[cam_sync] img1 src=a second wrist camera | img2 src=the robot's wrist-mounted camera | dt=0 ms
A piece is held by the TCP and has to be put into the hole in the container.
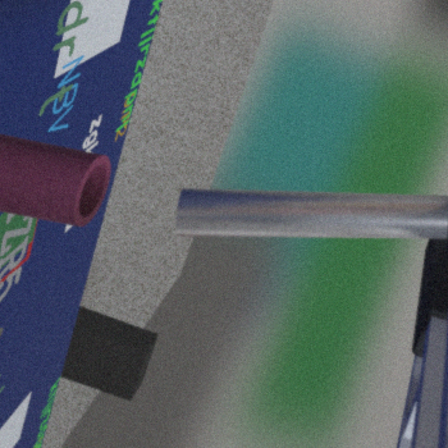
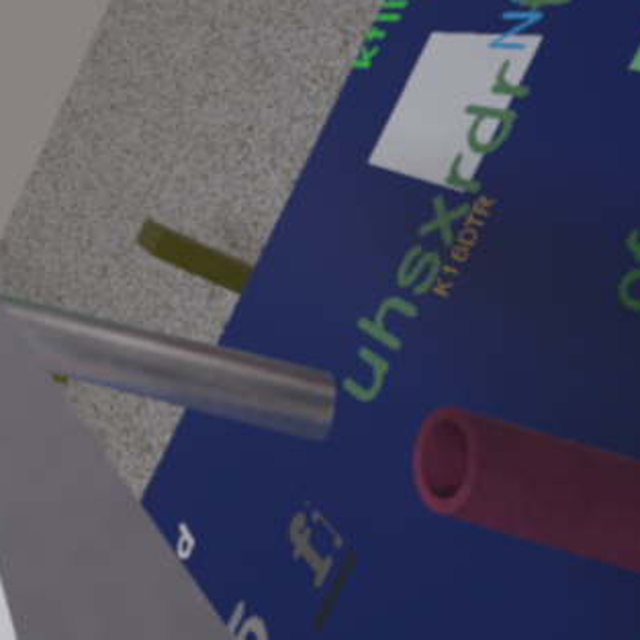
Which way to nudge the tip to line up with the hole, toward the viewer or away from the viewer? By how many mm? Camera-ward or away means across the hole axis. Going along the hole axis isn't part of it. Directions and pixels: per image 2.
0.5 mm toward

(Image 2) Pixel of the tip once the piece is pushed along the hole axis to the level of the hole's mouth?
x=443, y=441

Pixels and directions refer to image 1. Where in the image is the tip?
x=180, y=211

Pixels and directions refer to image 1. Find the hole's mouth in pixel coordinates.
x=93, y=190

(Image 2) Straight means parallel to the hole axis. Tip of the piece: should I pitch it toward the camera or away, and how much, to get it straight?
Away, 11°

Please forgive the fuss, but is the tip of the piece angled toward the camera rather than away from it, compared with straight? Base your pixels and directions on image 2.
Yes

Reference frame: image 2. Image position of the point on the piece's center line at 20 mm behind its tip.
x=128, y=358

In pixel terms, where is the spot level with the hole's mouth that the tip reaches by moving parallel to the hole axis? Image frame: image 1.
x=95, y=195

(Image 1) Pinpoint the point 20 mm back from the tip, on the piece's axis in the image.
x=315, y=214

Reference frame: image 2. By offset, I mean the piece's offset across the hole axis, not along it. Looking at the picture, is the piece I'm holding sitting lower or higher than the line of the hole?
higher

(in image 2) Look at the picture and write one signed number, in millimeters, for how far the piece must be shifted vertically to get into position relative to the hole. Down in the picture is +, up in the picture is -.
+1.7 mm

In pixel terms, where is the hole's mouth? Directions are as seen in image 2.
x=443, y=458

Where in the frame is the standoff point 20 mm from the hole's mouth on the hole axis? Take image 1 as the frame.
x=230, y=217

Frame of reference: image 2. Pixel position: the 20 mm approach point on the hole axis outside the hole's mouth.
x=251, y=402

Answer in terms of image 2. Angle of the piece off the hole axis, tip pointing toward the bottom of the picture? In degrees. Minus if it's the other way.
-2

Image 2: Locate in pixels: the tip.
x=324, y=406

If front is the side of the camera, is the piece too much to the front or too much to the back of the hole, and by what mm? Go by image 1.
Too much to the back, 1.6 mm.

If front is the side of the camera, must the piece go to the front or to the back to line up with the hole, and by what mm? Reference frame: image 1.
To the front, 1.6 mm.
